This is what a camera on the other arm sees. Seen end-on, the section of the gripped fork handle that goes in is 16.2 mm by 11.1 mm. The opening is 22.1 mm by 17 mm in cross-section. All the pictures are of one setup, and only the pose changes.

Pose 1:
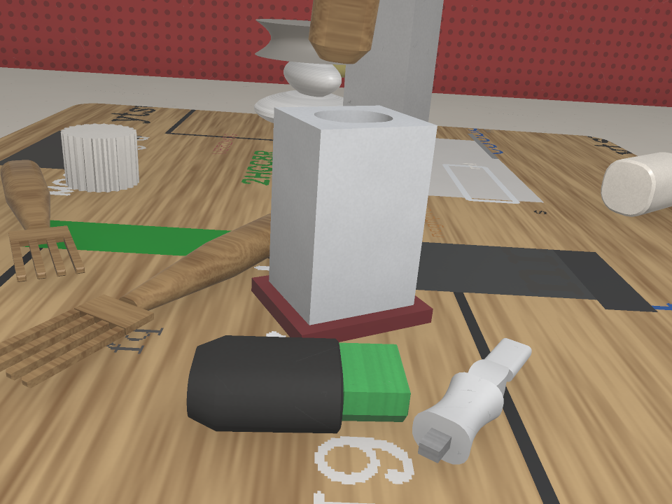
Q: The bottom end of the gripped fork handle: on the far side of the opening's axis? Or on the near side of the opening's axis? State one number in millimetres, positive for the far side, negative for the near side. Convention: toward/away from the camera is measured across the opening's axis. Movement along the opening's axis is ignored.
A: -3.1
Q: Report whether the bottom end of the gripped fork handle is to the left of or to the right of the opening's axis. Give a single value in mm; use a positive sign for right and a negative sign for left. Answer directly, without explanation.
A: -5.4
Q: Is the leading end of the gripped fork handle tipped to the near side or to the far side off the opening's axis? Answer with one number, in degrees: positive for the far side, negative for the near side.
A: 9
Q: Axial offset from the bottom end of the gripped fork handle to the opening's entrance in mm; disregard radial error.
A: 14.7 mm

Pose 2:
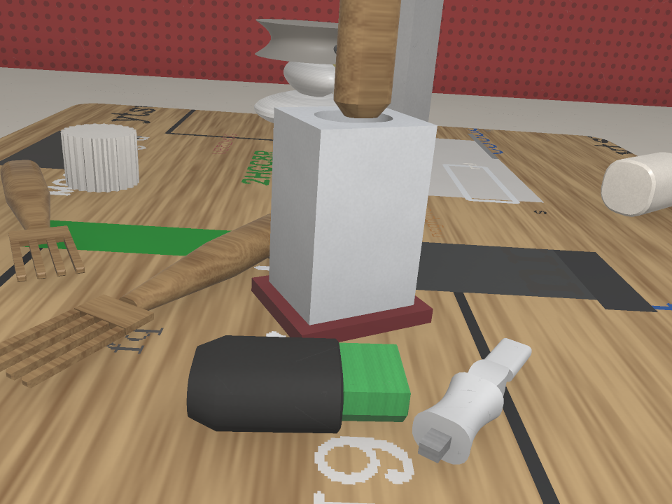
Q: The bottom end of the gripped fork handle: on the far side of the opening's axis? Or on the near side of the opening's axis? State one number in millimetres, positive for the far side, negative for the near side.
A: 0.2
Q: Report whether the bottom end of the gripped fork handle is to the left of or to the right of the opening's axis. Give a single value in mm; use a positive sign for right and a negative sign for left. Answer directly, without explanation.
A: 2.0
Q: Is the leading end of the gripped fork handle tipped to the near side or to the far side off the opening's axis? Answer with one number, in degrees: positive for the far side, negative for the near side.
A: 0
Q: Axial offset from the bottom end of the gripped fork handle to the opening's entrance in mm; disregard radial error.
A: 0.2 mm

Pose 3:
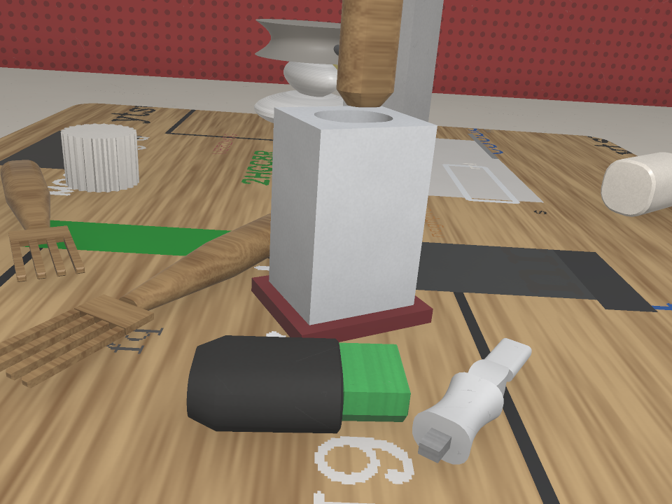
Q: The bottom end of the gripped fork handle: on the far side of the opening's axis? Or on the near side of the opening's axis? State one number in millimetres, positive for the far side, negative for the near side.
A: 1.6
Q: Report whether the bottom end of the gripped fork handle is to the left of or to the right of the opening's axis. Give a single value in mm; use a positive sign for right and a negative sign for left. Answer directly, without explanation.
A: 2.5
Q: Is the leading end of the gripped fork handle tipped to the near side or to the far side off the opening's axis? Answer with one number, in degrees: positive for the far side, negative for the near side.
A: 0
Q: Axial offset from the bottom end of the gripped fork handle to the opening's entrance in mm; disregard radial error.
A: 2.9 mm
